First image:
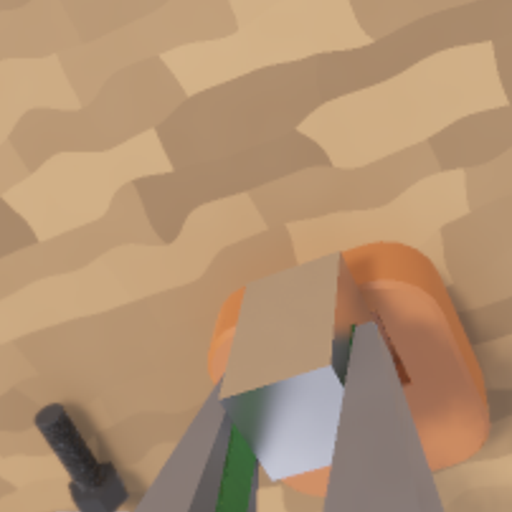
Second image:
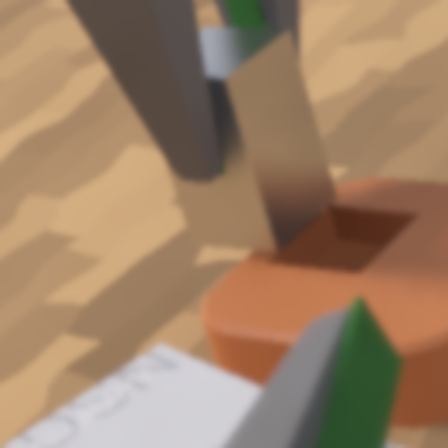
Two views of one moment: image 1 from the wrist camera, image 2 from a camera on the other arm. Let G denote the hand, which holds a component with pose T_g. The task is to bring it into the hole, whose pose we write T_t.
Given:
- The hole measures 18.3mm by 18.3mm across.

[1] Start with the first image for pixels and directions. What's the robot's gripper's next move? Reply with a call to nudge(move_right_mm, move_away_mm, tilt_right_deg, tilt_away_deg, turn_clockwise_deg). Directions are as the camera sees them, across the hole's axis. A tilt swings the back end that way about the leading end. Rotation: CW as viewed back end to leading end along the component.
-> nudge(7.2, 13.6, 0, 2, 0)
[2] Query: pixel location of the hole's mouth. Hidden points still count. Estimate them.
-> [348, 362]
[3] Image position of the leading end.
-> [313, 307]
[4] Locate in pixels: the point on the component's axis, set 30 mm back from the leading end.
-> [300, 419]
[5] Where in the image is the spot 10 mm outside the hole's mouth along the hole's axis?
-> [346, 398]
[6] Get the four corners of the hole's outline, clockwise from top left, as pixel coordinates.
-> [284, 341], [375, 312], [411, 383], [324, 409]
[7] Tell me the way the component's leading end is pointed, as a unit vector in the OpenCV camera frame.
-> [0.04, -0.50, 0.87]
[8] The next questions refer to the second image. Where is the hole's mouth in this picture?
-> [343, 237]
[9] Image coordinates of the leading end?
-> [265, 221]
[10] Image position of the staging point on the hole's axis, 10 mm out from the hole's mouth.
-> [328, 185]
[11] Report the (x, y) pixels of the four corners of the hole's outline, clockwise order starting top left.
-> [267, 262], [328, 205], [417, 213], [358, 272]
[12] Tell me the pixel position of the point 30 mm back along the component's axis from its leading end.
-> [217, 60]
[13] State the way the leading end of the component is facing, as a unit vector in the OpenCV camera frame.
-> [0.19, 0.91, 0.38]
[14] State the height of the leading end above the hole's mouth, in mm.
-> 1.8 mm
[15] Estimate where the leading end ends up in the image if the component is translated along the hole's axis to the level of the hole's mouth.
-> [268, 230]
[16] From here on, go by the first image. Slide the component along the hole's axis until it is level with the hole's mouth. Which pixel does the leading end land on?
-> [314, 301]
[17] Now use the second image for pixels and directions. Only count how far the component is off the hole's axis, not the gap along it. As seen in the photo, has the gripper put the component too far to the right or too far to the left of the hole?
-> It has put it too far to the left.
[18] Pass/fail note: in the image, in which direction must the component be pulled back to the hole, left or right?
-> Right
